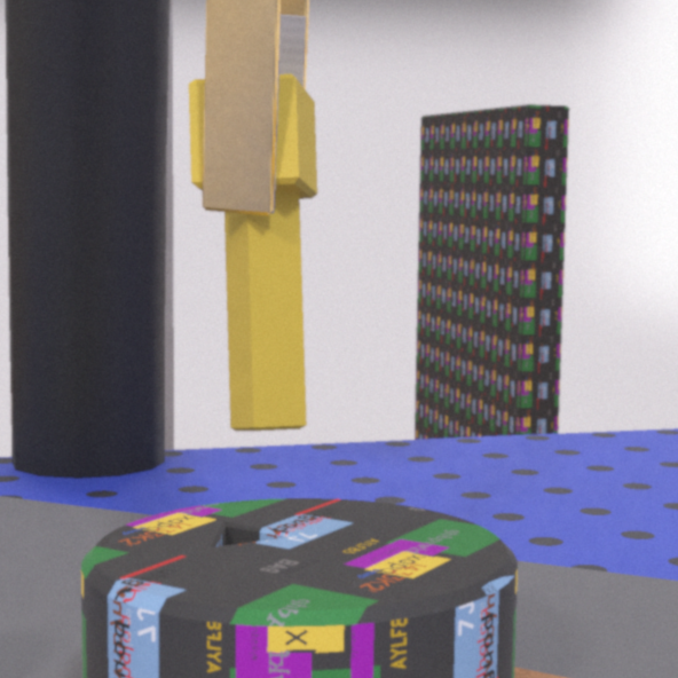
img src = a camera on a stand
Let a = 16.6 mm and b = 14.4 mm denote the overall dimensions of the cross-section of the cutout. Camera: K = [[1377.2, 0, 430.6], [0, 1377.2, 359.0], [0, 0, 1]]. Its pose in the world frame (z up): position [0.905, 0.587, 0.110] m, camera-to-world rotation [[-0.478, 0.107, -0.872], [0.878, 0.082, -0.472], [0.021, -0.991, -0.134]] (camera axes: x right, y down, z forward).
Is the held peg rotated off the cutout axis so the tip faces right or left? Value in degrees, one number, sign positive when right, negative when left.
2
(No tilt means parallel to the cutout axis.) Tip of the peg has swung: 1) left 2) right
2
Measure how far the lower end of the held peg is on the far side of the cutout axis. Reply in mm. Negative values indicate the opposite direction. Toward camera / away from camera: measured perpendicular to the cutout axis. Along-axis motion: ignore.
4.4
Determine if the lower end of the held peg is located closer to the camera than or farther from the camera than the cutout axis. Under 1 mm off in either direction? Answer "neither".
farther
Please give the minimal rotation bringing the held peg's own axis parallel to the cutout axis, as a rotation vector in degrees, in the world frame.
[-8, 7, 0]
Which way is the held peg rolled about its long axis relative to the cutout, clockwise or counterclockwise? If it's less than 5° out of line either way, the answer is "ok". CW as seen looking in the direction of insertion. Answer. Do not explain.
counterclockwise
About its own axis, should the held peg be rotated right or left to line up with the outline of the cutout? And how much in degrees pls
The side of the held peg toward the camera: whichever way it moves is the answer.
left, 24°
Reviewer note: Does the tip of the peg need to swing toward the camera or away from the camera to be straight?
The tip needs to swing 10° away from the camera.
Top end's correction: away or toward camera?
toward
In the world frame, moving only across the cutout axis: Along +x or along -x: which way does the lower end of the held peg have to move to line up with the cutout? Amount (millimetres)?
+x, 5.5 mm
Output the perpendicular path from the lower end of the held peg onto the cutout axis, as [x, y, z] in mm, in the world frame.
[5.5, -0.1, 0.0]
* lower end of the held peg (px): (263, 430)
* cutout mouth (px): (245, 534)
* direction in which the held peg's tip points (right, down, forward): [0.03, 1.00, -0.04]
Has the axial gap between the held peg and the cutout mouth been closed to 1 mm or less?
no
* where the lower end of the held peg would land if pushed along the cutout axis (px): (263, 528)
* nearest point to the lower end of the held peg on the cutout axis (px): (246, 435)
